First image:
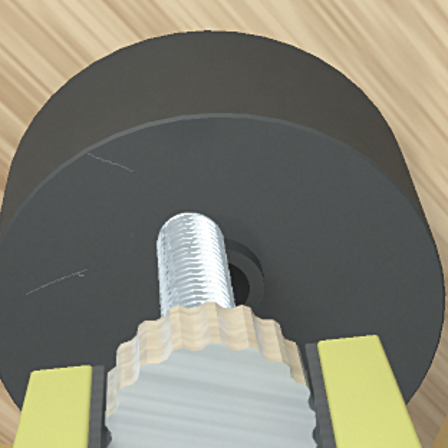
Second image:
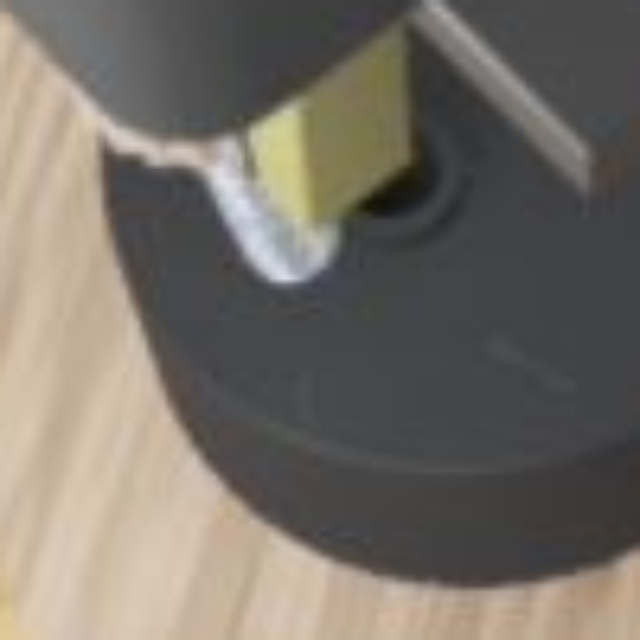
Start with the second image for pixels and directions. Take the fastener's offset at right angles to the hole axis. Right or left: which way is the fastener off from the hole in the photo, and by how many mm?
Left, 10.9 mm
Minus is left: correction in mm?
10.9 mm
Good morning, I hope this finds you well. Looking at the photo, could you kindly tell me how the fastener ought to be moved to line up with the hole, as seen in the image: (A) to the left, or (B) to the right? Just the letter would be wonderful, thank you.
B
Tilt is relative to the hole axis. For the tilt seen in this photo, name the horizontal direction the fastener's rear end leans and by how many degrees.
Left, 6°
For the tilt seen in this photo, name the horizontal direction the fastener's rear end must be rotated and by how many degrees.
Right, 6°
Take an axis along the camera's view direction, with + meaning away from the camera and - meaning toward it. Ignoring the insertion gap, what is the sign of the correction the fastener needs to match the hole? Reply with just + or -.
+
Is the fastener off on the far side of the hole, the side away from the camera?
No
